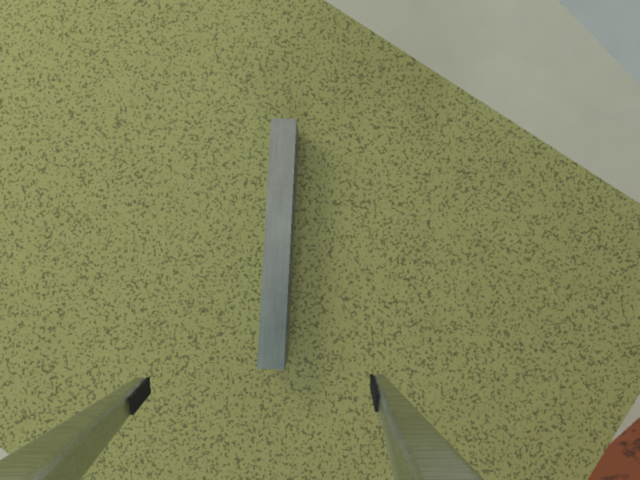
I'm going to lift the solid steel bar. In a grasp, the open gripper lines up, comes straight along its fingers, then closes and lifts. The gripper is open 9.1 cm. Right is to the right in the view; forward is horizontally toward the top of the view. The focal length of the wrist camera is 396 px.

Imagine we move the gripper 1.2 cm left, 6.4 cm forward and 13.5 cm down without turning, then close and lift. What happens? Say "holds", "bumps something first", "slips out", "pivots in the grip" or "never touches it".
holds

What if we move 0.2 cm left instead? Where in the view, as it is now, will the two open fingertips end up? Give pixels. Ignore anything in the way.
(146, 384) and (365, 381)

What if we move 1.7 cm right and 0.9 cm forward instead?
(192, 363) and (411, 360)
